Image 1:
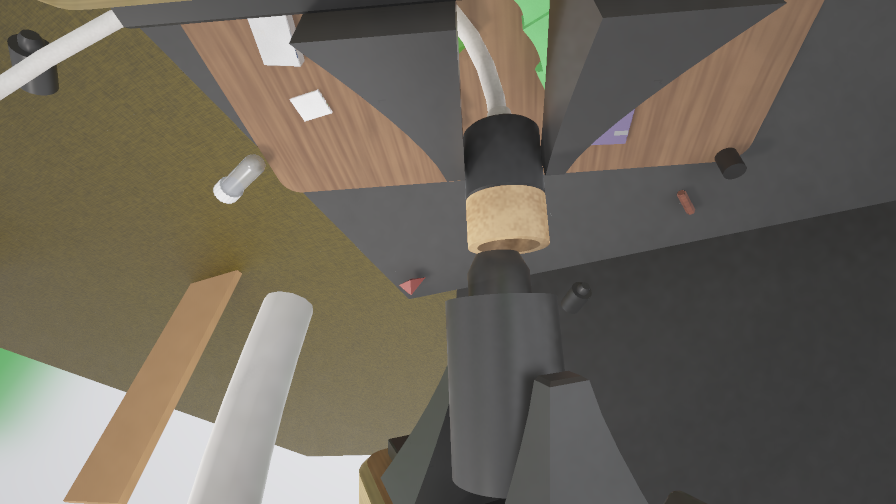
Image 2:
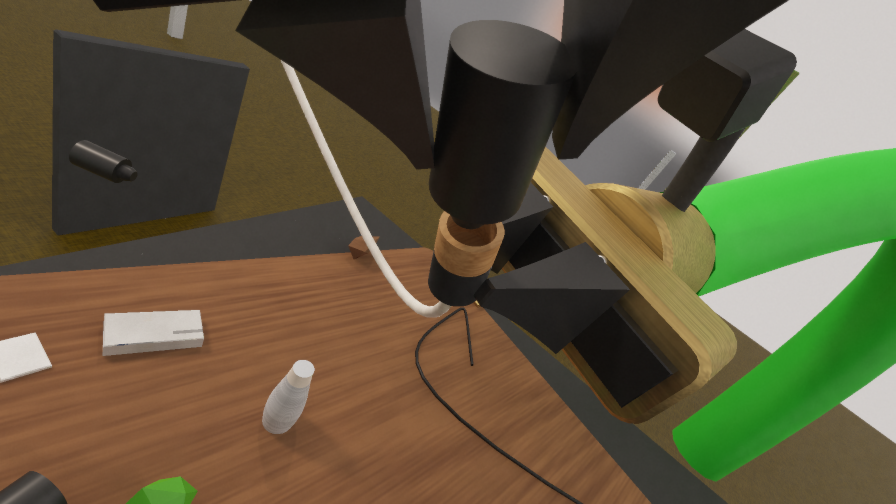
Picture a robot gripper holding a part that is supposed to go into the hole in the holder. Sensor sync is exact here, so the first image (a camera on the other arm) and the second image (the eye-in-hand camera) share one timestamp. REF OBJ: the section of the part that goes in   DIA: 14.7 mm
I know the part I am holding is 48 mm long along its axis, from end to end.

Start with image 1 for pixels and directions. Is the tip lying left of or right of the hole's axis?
left

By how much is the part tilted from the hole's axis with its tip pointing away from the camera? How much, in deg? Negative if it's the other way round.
-0.4

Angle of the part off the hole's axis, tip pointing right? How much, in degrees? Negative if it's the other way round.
-0.4

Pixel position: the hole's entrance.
(508, 246)

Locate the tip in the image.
(497, 254)

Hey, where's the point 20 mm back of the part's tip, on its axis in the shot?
(503, 339)

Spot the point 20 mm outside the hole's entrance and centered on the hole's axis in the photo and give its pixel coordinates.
(514, 331)

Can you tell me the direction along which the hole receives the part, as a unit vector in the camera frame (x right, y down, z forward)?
[-0.03, -0.97, 0.22]

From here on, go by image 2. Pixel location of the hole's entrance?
(472, 226)

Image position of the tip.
(468, 215)

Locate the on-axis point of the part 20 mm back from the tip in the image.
(483, 162)

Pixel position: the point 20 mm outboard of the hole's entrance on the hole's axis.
(487, 174)

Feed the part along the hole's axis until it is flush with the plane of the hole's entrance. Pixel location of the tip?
(467, 220)

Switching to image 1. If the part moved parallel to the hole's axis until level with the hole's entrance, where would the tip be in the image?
(496, 247)

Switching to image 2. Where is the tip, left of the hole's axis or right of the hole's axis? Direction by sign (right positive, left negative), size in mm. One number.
-2

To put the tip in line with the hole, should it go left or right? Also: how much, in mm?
2 mm right
